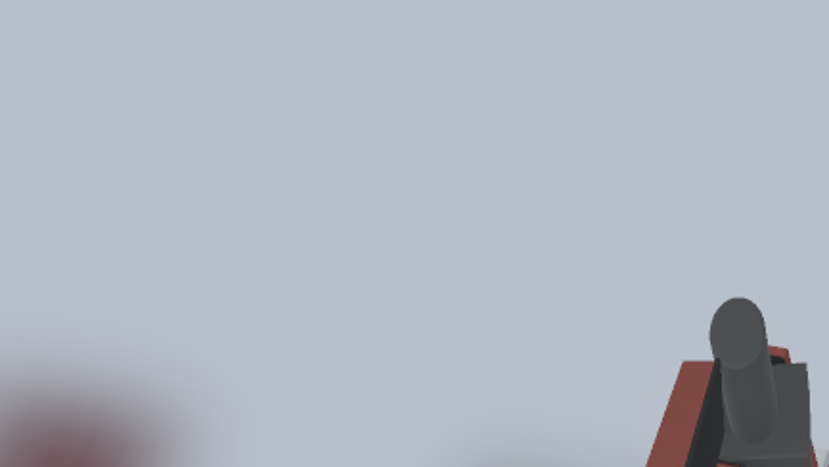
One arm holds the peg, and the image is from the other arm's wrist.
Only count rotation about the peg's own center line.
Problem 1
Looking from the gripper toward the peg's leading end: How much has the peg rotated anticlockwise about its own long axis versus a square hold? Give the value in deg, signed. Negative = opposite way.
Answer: -18
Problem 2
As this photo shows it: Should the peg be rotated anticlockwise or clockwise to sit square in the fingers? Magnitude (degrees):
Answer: Clockwise, 18 deg
